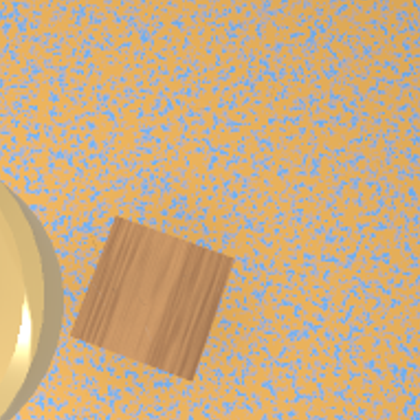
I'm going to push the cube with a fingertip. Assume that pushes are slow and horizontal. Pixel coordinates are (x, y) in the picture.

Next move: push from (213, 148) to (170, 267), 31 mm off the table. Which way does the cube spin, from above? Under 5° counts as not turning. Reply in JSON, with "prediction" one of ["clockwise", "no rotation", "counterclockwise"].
{"prediction": "no rotation"}
